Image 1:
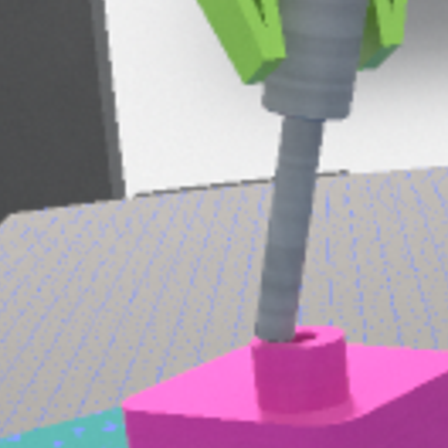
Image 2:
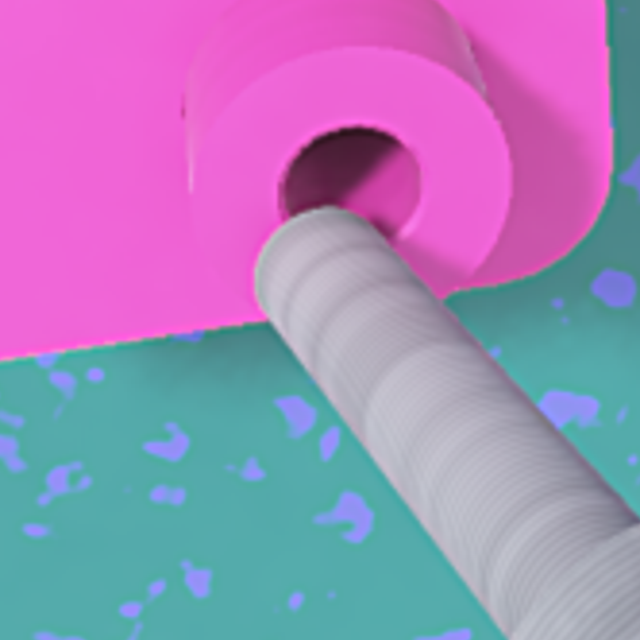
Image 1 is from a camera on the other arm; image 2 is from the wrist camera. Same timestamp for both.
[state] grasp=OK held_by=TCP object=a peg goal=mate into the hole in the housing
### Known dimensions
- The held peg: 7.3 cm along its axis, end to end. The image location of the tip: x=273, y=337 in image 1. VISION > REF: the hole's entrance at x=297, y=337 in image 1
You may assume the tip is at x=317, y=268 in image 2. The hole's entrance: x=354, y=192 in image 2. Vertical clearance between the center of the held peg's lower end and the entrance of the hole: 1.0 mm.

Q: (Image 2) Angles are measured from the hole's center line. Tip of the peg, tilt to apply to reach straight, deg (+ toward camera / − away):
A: 2°
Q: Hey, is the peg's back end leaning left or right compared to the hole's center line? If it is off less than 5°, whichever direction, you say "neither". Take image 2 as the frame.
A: Right
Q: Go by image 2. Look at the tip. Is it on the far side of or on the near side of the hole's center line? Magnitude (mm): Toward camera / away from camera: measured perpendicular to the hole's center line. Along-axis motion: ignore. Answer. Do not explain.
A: 4.0 mm to the far side
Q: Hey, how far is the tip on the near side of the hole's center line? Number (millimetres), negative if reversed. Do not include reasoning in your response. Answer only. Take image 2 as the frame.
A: -4.0
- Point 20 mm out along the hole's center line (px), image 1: x=287, y=240
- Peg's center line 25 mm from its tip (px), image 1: x=290, y=217
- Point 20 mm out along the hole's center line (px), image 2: x=392, y=364
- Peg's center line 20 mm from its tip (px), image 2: x=438, y=413
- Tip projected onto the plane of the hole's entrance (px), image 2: x=316, y=259
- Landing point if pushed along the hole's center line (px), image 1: x=274, y=342
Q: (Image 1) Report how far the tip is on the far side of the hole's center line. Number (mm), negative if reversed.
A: -1.7
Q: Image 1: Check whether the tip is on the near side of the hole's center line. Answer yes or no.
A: Yes
